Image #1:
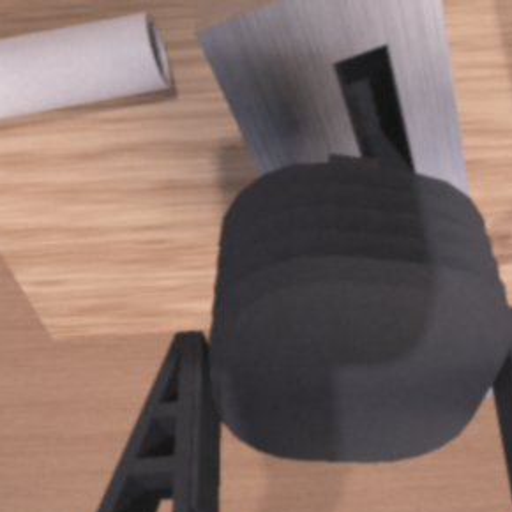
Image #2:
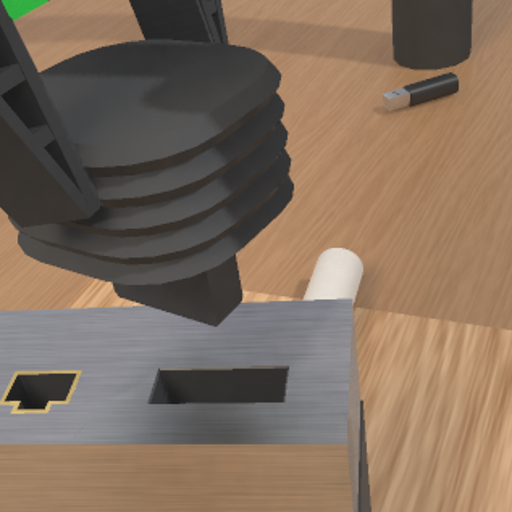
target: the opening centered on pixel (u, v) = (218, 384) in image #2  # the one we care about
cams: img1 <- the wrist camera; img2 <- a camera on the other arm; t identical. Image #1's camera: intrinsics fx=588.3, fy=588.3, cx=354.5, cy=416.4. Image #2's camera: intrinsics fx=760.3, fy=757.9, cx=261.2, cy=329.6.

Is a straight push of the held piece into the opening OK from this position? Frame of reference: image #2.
Not yet. Tilt the held piece's back end 2.1° toward the camera, pivoting on its leading end. Twist it 25.7° counterclockwise, as seen from its back end. Shift the held piece 3.2 mm right and 11.8 mm toward the camera. Then guide it straight in.
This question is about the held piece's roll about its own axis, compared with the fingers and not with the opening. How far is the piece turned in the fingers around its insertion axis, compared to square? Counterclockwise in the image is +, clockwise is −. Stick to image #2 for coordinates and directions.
-11.4°
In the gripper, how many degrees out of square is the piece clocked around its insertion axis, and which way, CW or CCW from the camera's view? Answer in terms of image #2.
11.4° CW
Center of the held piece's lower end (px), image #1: [342, 214]
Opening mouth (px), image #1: [378, 125]
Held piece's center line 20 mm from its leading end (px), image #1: [349, 291]
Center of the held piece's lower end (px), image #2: [178, 299]
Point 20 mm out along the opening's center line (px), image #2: [197, 297]
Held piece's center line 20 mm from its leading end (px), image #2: [155, 202]
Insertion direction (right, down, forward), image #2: [0.14, 0.75, 0.65]
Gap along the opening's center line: 11.7 mm
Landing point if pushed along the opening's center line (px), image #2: [191, 347]
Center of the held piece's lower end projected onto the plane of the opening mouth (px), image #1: [336, 176]
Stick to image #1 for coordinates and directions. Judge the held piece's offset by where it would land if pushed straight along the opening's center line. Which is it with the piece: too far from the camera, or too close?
Too far from the camera, 7.8 mm.
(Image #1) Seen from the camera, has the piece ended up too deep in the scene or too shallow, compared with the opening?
Too deep
